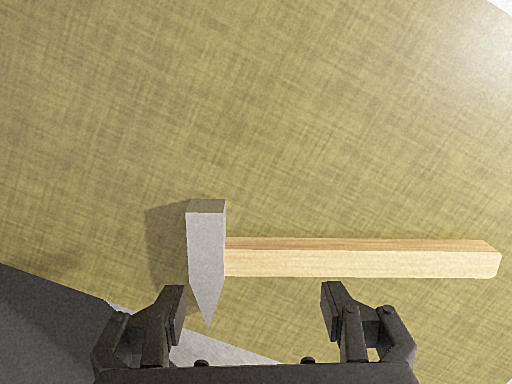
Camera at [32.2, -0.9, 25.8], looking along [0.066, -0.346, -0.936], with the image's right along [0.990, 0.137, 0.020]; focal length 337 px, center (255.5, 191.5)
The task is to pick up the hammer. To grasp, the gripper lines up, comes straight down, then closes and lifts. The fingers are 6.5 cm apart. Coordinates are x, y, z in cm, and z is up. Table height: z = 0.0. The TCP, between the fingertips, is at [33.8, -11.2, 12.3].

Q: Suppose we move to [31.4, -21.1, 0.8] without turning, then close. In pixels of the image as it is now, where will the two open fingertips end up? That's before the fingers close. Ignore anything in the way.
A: [174, 302] and [246, 300]

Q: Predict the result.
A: It swings in the fingers, since they grip too far from its center of mass.

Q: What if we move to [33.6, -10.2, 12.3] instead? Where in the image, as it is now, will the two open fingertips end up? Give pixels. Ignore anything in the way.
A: [183, 278] and [321, 275]

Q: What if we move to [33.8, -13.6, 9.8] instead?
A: [190, 303] and [303, 301]

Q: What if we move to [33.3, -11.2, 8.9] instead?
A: [187, 257] and [299, 255]
